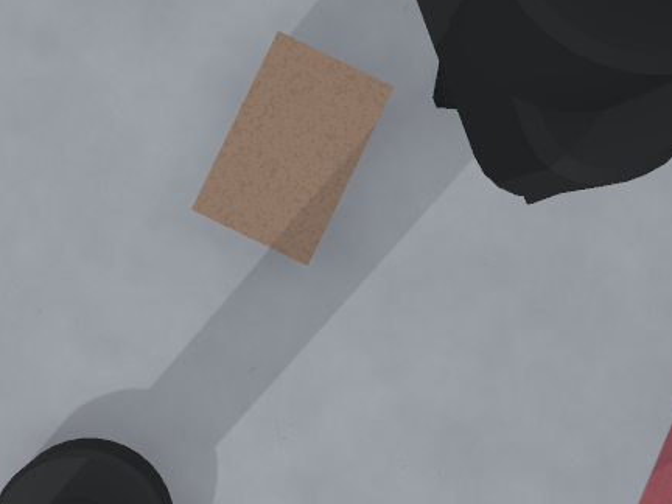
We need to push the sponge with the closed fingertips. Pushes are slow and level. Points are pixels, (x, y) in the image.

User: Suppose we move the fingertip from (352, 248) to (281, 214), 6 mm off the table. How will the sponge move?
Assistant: It slides, and turns clockwise by about 25° (seen from above).
